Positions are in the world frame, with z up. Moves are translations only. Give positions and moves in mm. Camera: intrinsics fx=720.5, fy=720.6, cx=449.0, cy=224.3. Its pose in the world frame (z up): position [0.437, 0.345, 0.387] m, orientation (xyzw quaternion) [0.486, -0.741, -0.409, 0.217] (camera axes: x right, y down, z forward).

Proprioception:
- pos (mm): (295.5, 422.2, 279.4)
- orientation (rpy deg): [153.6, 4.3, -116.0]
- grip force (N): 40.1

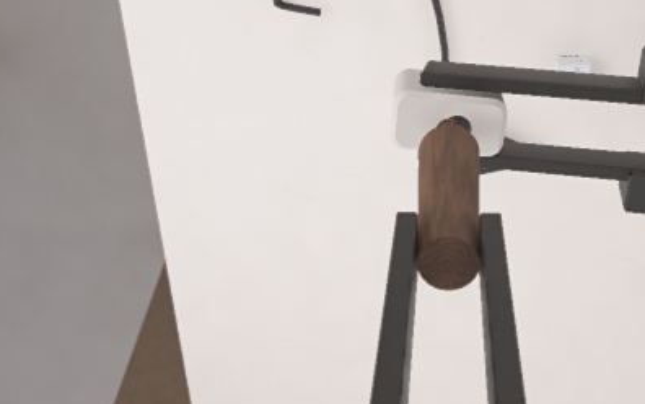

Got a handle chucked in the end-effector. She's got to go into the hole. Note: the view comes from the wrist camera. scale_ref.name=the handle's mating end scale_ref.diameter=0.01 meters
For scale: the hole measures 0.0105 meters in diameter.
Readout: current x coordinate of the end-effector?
295.5
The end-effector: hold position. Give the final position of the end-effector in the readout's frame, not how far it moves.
(295.5, 422.2, 279.4)
